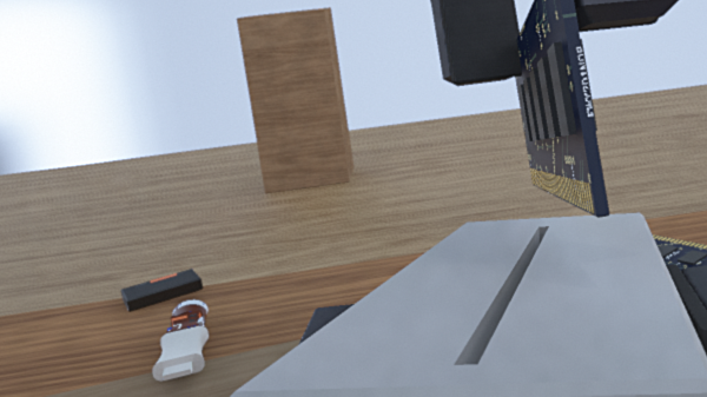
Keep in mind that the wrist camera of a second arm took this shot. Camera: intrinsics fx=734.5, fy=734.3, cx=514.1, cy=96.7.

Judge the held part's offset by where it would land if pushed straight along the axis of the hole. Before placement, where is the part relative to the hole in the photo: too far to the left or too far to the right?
It's too far to the right.
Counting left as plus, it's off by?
-6.7 mm
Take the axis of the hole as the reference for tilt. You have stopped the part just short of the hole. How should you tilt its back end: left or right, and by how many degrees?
Right, 5°
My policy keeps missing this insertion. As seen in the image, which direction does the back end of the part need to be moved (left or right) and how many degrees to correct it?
Right, 5 degrees
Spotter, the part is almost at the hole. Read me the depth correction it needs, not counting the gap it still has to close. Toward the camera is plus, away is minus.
+23.1 mm
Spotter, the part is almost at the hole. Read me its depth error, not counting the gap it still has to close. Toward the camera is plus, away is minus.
-23.1 mm
